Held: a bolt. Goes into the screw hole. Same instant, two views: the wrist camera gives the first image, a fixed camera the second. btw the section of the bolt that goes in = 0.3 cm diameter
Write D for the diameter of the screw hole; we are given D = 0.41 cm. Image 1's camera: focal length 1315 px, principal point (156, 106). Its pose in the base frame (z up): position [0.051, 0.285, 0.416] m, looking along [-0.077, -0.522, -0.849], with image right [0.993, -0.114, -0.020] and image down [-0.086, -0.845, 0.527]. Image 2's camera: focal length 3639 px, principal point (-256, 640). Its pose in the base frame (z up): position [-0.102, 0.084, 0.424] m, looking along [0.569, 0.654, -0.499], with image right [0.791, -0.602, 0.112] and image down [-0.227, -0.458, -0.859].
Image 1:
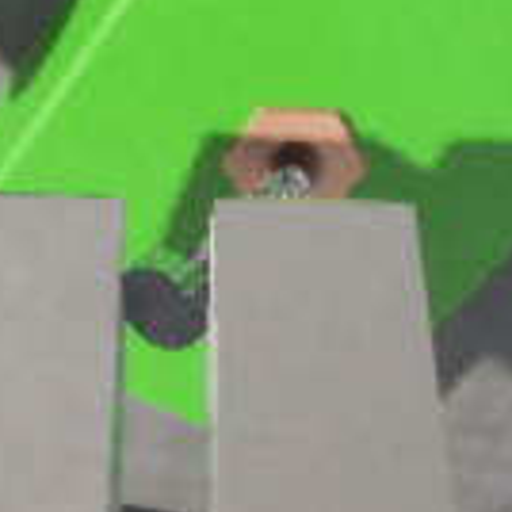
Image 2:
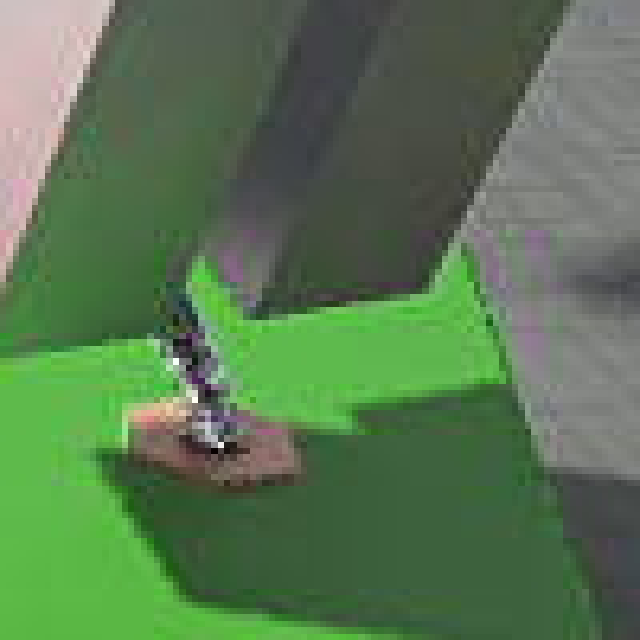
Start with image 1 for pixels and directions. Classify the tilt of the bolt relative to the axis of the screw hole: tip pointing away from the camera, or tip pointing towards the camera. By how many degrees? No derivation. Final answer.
Away, 8°

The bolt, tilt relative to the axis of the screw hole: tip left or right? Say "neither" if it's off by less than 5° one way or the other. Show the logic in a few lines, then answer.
Tip at (292, 179)
20 mm back along its center line: (161, 304)
If it were straight, that would be at (311, 343)
The difference has a component of 145.5 px left
At about 14.01 px/mm, that's 145.5 / 14.01 = 10.4 mm
Its back end leans asin(10.4 / 20) = 31° that way, so its tip points right
So: Right

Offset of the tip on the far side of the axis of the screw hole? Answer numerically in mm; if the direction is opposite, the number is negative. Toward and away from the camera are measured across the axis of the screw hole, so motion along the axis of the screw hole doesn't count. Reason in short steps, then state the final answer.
Image 1: tip at (292, 179), screw hole at (293, 166)
Image 2: tip at (219, 431), screw hole at (211, 437)
Let g be the gap along the axis, d the offset away from image 1's camera, and s the offset to the right in image 1
s ≈ -0.2 mm
In image 1 it looks 1.1 mm out along the axis: 0.57 g + 0.82 d = 1.1
In image 2 it looks 0.5 mm out along the axis: 0.9 g - 0.27 d + 0.33 s = 0.5
Solving: g = 0.9 mm, d = 0.7 mm
So: 0.7
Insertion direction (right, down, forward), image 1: [0.02, -0.53, 0.85]
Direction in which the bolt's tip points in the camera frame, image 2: [0.38, 0.65, 0.66]
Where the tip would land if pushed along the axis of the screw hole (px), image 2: (217, 443)
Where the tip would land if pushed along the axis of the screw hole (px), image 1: (291, 174)
